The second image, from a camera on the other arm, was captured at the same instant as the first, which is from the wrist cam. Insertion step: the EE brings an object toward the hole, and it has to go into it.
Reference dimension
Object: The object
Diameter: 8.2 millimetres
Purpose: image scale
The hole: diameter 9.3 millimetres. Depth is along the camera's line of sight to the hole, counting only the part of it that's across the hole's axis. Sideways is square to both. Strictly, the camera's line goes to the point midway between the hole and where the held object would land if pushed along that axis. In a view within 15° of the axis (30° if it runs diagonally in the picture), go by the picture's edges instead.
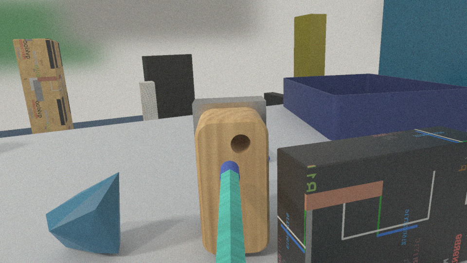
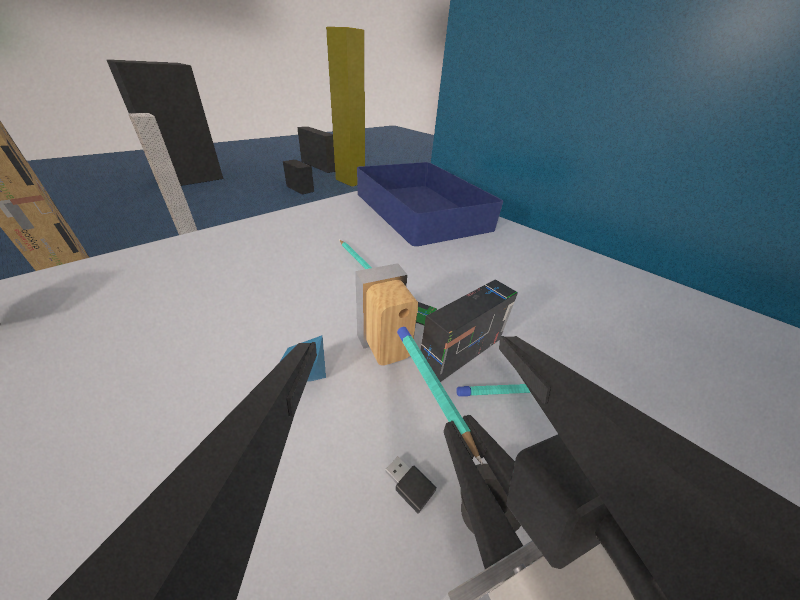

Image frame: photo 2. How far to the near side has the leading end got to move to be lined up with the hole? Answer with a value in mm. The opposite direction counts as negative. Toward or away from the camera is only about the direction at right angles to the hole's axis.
5
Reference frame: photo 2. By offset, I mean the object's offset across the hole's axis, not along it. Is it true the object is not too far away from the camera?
No
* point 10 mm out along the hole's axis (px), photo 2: (409, 321)
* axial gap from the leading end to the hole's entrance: 9 mm
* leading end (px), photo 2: (401, 329)
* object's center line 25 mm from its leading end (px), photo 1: (230, 194)
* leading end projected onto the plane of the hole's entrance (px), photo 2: (396, 322)
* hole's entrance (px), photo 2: (404, 313)
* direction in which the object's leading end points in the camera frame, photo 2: [-0.40, -0.60, 0.70]
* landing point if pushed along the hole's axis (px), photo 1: (229, 161)
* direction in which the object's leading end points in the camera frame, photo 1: [-0.02, -0.26, 0.97]
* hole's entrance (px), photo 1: (240, 144)
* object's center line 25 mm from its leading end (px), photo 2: (415, 352)
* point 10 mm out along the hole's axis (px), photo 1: (242, 151)
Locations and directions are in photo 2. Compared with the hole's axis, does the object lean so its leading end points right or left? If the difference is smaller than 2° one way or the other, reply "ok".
ok
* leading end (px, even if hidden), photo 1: (229, 168)
